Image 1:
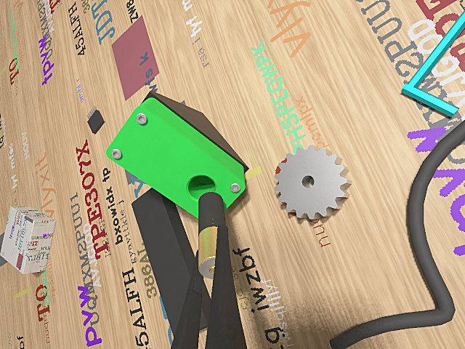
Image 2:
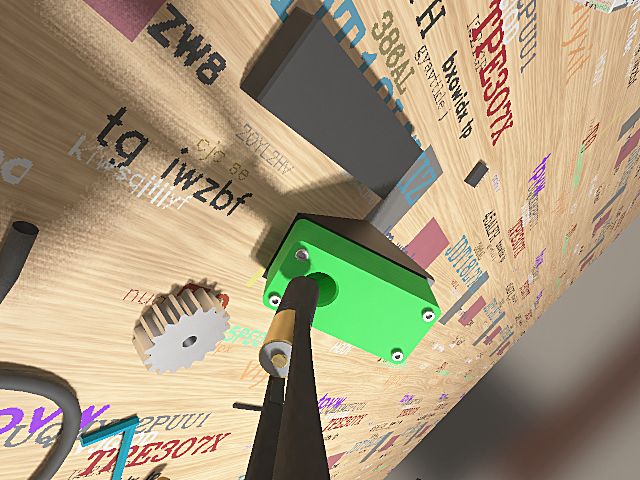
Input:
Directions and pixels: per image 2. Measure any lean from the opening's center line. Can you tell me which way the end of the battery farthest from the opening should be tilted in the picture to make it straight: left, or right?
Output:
Right
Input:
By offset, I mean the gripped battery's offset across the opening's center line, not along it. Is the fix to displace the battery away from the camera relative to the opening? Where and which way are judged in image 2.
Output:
Yes
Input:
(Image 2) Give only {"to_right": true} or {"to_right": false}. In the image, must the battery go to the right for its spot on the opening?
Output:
{"to_right": true}
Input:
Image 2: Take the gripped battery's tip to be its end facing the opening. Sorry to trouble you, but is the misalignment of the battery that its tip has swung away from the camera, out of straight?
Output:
Yes
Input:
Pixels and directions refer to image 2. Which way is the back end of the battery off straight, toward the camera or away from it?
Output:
Toward the camera, by 5°.
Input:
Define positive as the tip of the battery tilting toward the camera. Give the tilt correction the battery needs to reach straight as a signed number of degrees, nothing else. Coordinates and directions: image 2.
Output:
5
